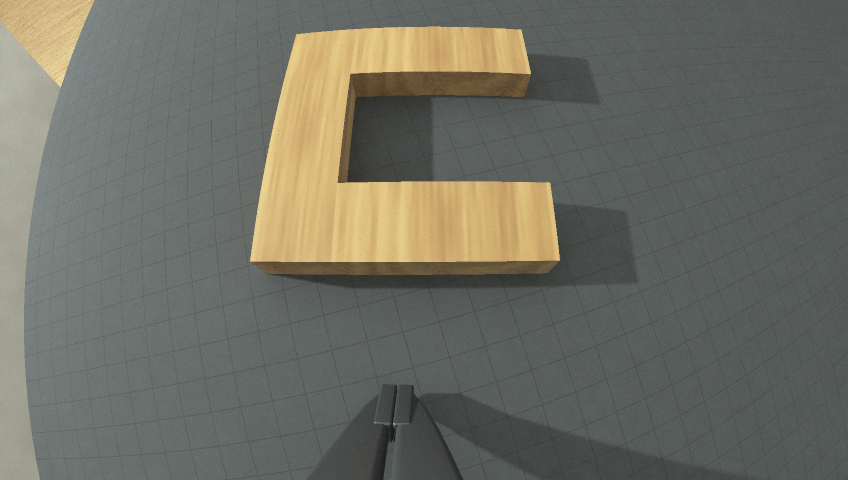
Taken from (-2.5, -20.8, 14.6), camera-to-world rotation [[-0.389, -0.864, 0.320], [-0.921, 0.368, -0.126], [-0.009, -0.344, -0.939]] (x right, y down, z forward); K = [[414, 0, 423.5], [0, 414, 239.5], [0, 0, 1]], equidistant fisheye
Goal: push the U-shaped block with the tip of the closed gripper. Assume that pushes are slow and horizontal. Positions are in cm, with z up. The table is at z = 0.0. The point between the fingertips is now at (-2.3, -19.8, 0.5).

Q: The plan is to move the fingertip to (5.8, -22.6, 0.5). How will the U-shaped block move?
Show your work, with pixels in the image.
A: The push goes from (397, 393) to (387, 164).
In the image, it goes mostly up.
The center of mass is at (386, 133). Projected to the push's height, it's at (387, 137).
The push's line passes through the center of mass.
Pushing up, through the center of mass, slides it with almost no turn.
Answer: It slides along with almost no turn.
